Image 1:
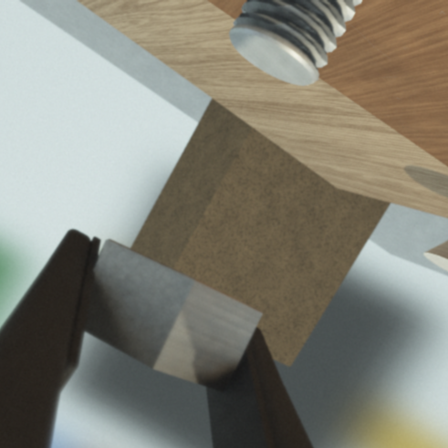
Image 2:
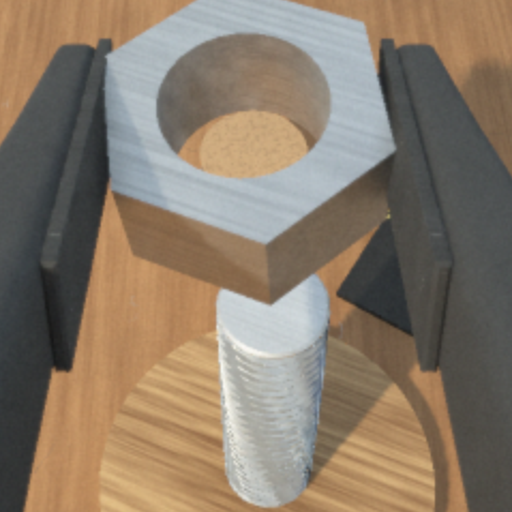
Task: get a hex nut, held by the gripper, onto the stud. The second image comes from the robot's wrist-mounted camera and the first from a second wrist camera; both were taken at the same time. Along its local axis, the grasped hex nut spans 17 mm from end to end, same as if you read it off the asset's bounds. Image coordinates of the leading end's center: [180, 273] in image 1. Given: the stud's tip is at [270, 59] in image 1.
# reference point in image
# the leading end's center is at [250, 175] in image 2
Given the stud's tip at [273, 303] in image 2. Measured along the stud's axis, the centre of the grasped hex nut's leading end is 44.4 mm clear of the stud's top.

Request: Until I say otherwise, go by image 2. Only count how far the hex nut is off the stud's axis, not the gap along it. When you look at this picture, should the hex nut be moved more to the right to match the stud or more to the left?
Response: right
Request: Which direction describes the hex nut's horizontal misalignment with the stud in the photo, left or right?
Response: Left
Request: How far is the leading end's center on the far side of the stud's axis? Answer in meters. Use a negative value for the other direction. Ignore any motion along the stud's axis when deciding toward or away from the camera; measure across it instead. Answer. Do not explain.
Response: -0.005
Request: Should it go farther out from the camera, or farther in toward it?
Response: Farther out from the camera, 5 mm.
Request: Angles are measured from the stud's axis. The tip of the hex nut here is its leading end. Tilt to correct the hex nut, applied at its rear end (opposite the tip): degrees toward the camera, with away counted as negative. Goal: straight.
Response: -5.6°
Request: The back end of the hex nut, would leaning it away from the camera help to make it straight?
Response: Yes
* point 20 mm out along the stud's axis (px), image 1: [219, 153]
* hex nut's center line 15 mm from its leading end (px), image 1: [148, 340]
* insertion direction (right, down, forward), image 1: [0.49, -0.86, -0.16]
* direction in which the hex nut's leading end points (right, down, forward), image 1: [0.43, -0.90, -0.08]
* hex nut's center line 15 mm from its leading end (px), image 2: [244, 111]
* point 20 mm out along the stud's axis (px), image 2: [275, 240]
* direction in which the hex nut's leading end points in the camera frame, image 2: [0.05, 0.55, 0.84]
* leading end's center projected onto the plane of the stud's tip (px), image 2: [251, 332]
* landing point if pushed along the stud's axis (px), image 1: [296, 66]
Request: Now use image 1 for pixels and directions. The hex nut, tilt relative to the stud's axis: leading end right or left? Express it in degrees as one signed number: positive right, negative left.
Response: -3.9
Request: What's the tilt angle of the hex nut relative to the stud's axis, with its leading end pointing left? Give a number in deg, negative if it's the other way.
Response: +3.9
